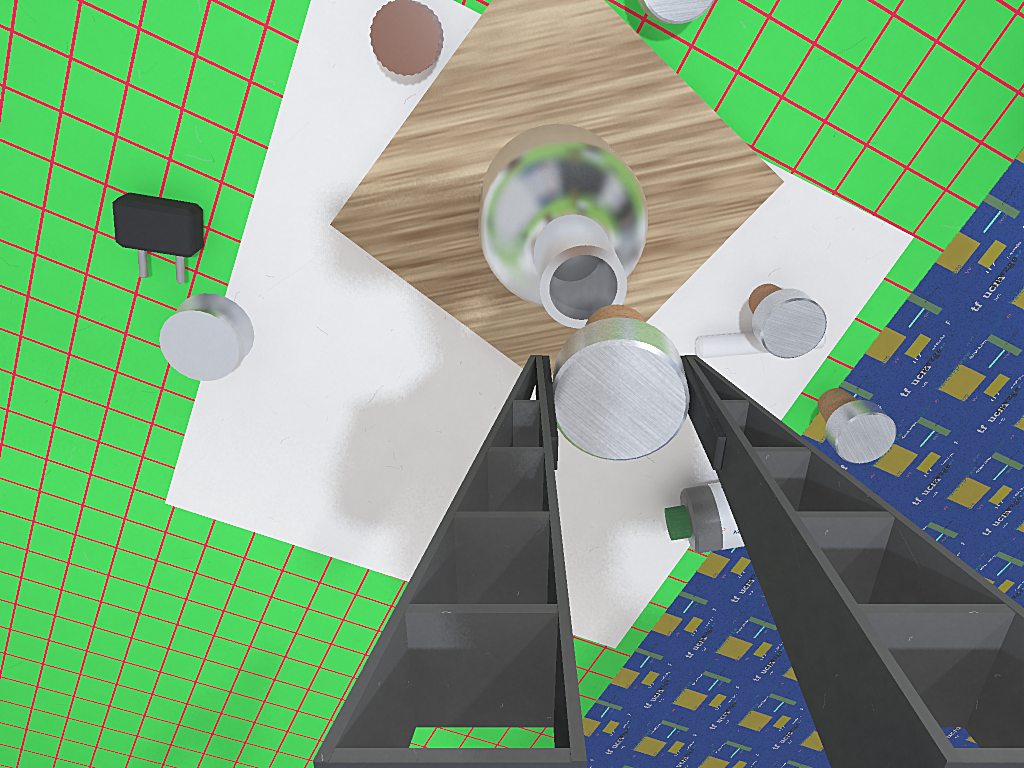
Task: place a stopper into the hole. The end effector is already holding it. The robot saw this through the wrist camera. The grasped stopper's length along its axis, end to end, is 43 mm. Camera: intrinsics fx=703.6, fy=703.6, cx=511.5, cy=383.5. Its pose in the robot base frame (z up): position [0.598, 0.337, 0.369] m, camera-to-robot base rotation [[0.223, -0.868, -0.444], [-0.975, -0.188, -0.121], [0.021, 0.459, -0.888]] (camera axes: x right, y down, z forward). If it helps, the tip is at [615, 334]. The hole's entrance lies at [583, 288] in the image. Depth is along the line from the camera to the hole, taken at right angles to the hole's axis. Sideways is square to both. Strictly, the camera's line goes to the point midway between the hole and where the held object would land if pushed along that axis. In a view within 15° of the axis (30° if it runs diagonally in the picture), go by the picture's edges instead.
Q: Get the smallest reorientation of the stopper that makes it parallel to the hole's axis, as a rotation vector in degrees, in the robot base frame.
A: [8, 2, 0]
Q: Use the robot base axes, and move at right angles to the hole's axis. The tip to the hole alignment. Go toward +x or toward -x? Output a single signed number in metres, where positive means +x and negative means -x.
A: -0.0023
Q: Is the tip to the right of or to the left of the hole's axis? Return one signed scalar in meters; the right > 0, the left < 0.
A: 0.0047
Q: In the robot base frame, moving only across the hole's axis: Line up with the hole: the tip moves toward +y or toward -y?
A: +y
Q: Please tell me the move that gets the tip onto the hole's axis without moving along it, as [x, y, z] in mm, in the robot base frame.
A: [-2.3, 4.1, 0.0]
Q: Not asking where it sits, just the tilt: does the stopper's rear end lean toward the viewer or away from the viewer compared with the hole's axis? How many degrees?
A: Toward, 3 degrees
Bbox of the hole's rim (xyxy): [549, 254, 617, 319]
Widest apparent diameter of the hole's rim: 69 px
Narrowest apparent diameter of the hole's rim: 64 px
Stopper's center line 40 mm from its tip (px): [618, 398]
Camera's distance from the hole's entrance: 25.1 cm
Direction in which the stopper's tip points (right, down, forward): [0.11, -0.45, 0.88]
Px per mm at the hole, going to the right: 2.9
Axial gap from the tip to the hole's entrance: 0.0444 m
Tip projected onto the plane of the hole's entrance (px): [596, 284]
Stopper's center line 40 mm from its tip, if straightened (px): [640, 399]
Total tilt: 8 degrees
